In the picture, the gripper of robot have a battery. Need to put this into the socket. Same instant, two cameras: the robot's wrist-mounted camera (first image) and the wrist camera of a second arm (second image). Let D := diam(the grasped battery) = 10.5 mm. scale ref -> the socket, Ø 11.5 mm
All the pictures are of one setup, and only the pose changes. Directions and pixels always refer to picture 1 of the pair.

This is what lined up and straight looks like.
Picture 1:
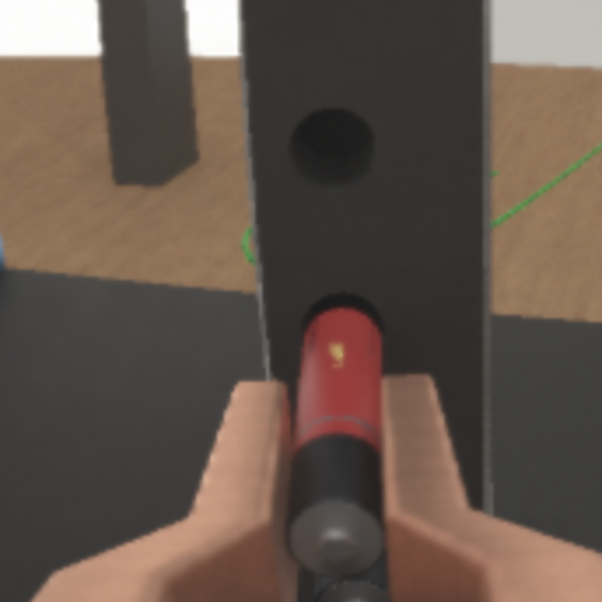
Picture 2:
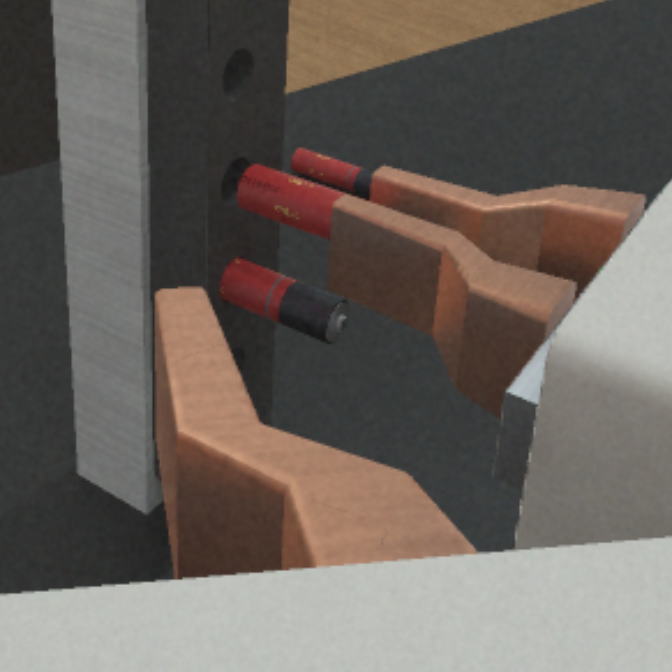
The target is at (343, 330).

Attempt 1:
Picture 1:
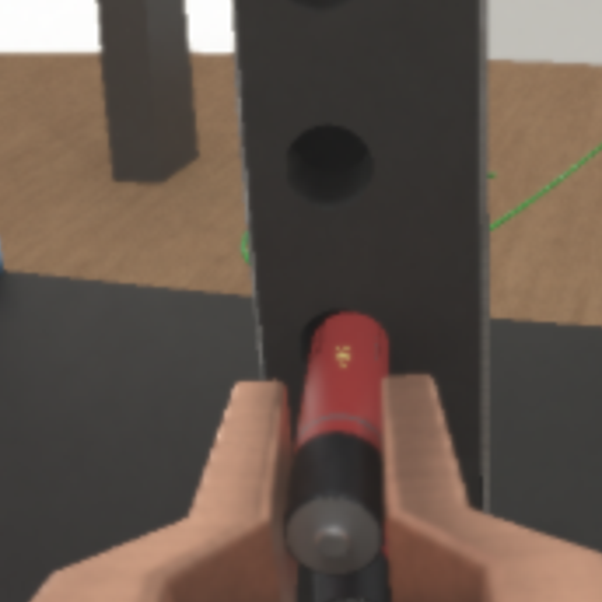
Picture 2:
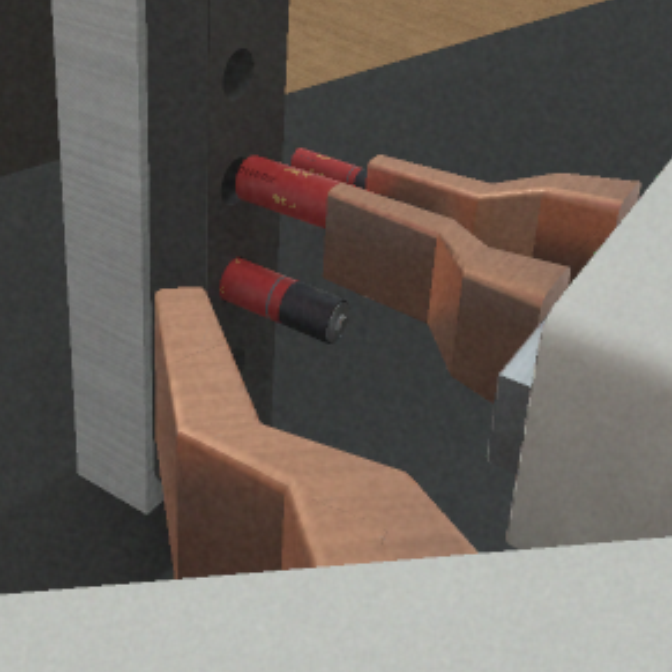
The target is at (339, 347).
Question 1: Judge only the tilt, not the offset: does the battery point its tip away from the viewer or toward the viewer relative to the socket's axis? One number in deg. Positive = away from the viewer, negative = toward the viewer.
2

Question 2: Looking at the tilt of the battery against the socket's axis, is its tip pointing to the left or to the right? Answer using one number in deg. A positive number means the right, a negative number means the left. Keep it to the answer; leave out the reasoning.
2

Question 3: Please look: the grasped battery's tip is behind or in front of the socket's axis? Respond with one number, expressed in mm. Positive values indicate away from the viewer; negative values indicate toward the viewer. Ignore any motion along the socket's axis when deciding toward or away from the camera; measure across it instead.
-1

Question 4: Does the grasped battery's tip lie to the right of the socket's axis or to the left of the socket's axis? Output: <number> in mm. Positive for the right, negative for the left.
2
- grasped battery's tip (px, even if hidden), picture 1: (350, 346)

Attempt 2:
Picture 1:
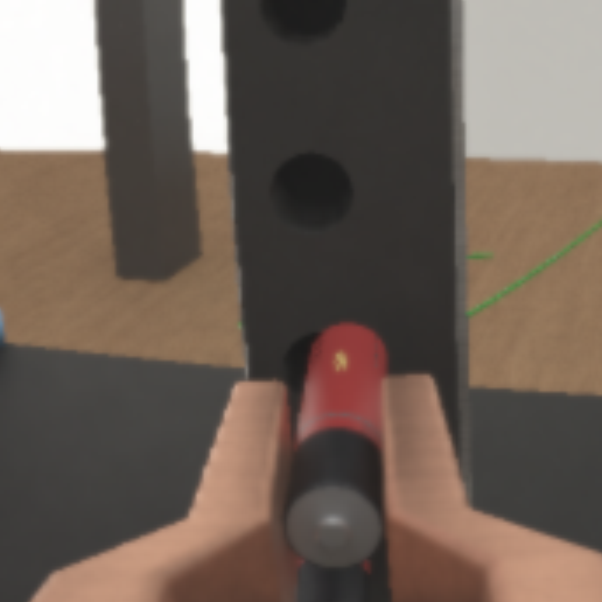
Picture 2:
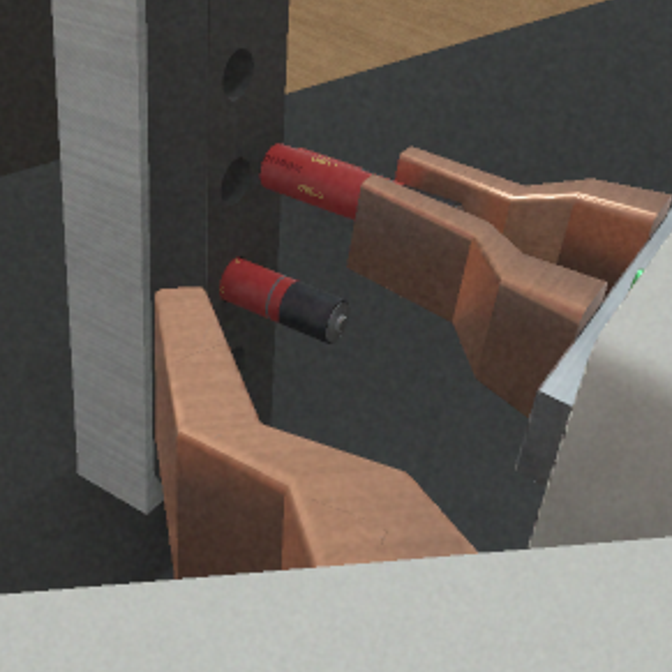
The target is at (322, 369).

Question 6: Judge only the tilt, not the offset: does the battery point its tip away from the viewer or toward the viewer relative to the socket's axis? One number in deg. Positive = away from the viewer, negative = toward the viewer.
0

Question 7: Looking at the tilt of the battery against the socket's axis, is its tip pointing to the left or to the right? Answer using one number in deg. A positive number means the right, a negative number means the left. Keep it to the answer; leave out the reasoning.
1

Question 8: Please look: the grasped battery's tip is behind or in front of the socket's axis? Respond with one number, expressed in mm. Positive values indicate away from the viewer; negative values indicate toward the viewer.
-5

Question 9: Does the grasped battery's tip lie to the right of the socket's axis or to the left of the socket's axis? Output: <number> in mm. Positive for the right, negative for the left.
4
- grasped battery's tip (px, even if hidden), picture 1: (348, 358)

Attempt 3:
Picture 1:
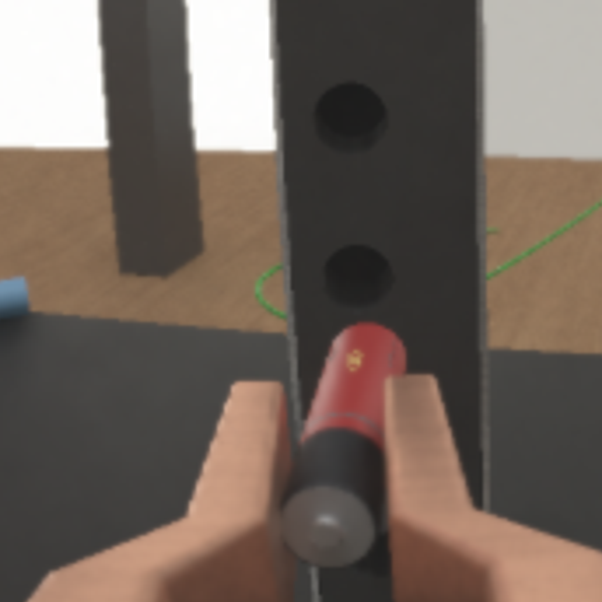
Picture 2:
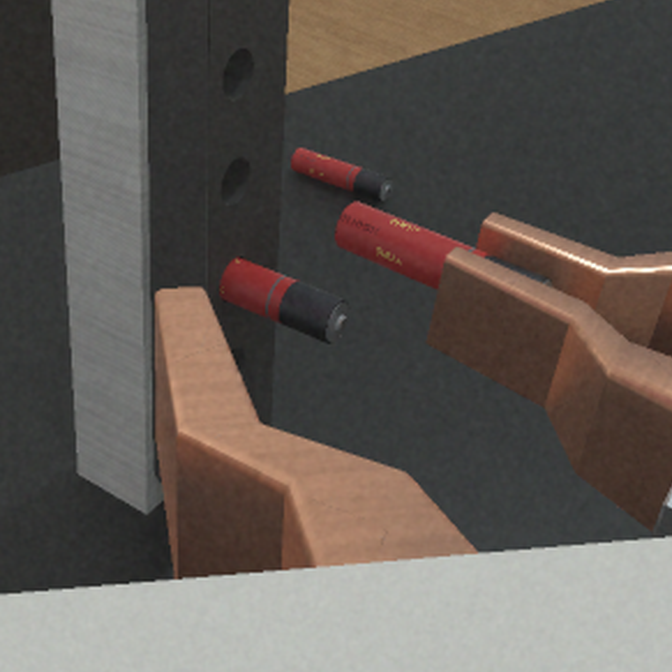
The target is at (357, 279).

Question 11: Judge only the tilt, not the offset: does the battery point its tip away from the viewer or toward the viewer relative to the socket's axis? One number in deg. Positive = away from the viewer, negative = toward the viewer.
0

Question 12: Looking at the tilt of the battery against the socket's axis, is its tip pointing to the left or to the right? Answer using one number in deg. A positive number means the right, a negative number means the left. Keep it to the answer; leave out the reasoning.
5

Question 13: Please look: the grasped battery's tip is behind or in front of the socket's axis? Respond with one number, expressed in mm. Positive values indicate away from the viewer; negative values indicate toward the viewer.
2

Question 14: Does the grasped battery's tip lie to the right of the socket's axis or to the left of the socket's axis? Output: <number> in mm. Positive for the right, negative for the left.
2
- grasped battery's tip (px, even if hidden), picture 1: (368, 358)

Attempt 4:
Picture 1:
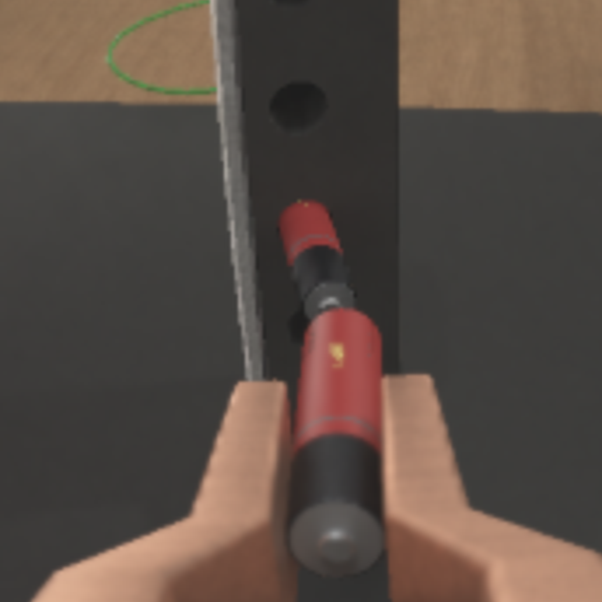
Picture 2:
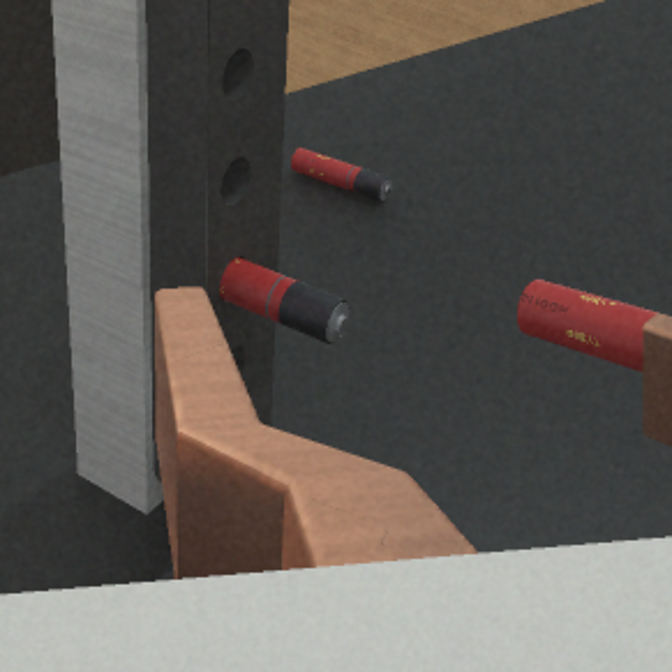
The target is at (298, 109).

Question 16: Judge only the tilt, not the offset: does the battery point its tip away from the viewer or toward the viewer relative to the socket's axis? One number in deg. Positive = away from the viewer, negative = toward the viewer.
13

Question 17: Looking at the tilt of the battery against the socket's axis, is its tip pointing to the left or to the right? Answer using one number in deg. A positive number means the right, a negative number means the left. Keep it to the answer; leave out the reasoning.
9

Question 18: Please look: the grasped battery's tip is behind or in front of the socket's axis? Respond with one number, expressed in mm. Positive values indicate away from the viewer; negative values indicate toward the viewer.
1

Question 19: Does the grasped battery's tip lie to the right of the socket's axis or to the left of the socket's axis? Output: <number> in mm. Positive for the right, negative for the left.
-5
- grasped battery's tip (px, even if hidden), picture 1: (342, 342)

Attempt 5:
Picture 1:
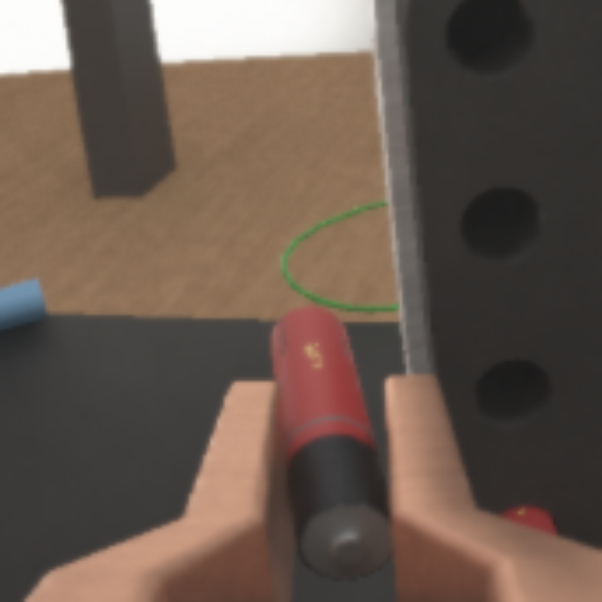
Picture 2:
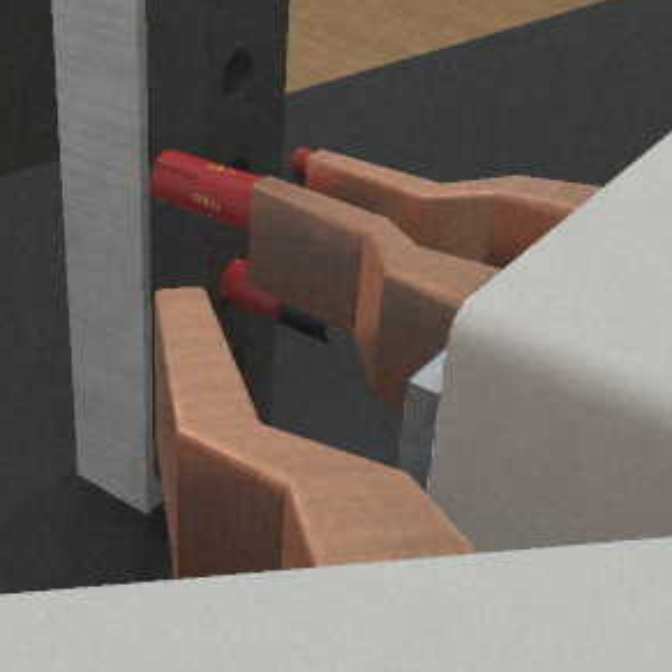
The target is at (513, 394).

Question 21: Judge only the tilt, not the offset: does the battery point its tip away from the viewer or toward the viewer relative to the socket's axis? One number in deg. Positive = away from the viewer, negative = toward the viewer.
-2

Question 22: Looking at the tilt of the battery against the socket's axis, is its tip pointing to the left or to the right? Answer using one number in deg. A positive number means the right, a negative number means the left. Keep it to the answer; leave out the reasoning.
-5

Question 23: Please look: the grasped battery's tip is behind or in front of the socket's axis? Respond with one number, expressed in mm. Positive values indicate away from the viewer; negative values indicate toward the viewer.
-15

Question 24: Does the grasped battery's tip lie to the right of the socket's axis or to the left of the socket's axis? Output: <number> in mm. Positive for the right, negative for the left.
-27
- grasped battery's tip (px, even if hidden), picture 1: (308, 339)
